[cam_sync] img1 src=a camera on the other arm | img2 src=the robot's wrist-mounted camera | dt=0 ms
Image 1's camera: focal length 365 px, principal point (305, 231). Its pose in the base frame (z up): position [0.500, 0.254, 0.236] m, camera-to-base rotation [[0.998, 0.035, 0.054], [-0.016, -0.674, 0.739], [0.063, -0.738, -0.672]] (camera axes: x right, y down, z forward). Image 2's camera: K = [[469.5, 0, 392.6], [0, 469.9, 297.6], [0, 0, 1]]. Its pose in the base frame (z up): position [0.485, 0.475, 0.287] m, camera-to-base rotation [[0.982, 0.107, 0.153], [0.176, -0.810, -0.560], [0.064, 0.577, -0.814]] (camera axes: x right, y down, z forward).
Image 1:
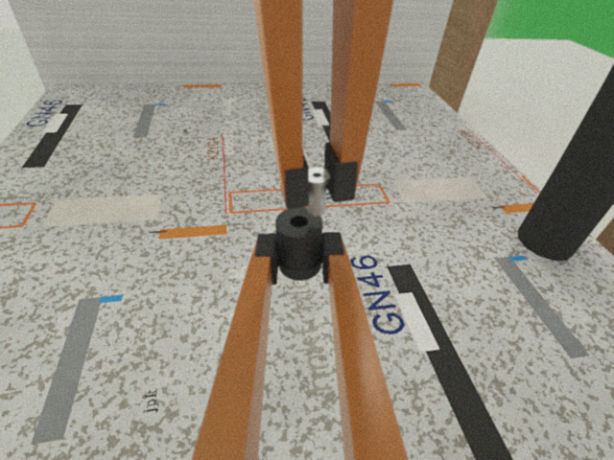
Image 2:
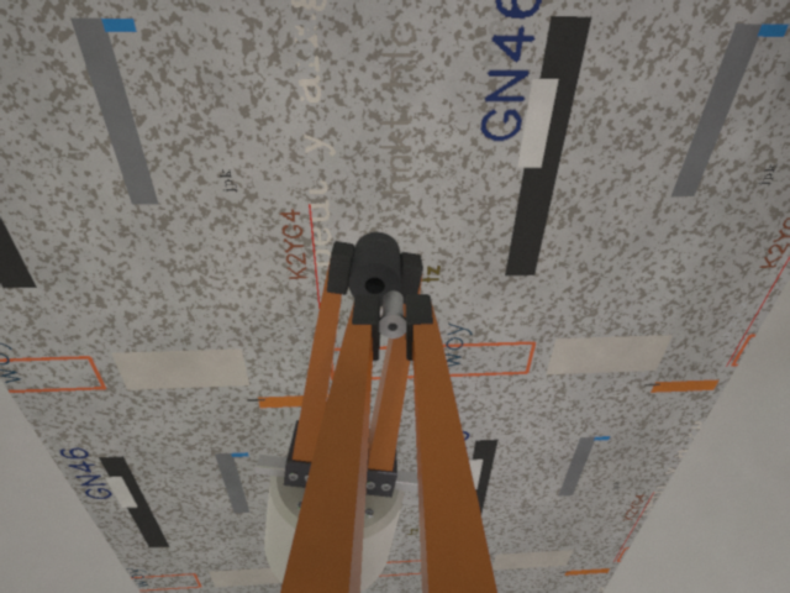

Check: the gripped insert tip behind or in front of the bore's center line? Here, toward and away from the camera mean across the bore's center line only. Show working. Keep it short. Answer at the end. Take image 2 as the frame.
Image 2: tip at (393, 299), bore at (374, 285)
Image 1: tip at (316, 210), bore at (298, 221)
Let g be the gap along the axis, d the offset away from image 2's camera, and s the offset to the right in image 2
s ≈ 7.3 mm
In image 2 it looks 4.7 mm out along the axis: 0.54 g + 0.84 d - 0.03 s = 4.7
In image 1 it looks 4.4 mm out along the axis: 0.76 g - 0.64 d + 0.07 s = 4.4
Solving: g = 6.5 mm, d = 1.7 mm
Final answer: Behind
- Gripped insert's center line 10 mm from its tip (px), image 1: (316, 190)
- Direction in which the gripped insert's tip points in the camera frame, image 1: [0.01, 0.75, 0.67]
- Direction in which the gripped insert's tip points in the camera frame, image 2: [0.01, -0.56, 0.83]
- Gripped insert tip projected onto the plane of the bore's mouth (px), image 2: (393, 290)
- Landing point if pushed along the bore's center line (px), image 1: (316, 222)
